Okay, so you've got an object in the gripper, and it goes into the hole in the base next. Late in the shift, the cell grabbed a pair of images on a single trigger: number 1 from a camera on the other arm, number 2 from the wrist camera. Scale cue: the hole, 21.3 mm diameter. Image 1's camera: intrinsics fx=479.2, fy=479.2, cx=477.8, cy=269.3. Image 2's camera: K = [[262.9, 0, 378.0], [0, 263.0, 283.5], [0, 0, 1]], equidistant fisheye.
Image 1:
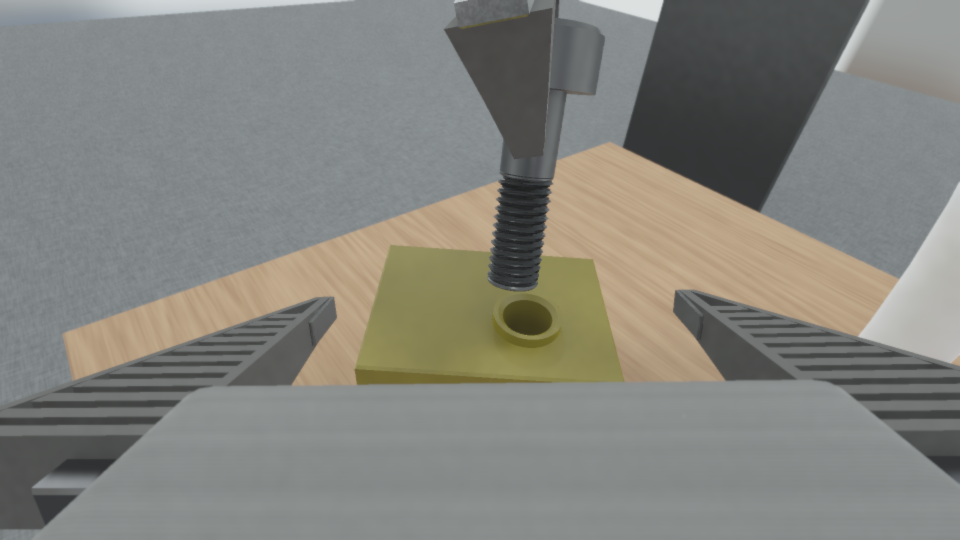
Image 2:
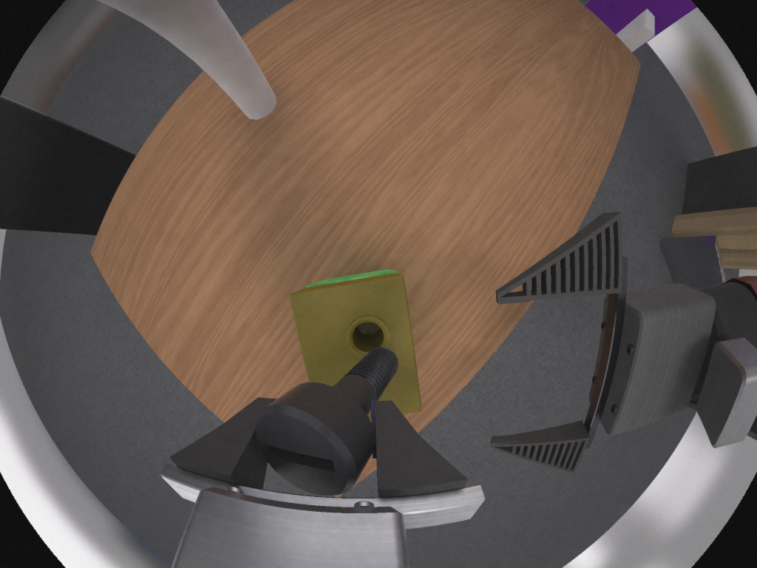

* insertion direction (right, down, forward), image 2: [-0.04, -0.07, 1.00]
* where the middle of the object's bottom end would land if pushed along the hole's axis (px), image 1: (505, 324)
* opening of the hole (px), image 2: (368, 338)
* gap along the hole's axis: 23 mm
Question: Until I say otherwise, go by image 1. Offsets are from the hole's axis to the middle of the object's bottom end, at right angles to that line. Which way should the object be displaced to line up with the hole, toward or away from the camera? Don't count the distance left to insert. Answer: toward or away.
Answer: away
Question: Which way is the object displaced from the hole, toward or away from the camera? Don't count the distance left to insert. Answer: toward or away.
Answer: toward
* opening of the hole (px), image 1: (528, 313)
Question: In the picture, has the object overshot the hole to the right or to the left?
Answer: It has overshot to the left.
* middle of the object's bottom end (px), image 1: (512, 282)
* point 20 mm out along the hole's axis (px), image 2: (368, 347)
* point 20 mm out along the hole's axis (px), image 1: (534, 277)
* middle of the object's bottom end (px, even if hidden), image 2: (382, 361)
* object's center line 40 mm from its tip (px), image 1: (526, 177)
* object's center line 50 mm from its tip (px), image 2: (347, 403)
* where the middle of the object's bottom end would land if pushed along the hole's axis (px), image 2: (381, 349)
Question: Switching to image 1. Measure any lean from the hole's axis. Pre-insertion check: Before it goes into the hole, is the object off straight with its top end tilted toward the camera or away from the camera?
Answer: Its top end is tilted 20° away from the camera.
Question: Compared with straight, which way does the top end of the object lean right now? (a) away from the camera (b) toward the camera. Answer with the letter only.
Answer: a
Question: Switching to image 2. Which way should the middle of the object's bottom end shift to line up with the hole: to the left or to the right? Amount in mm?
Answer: left, 8 mm
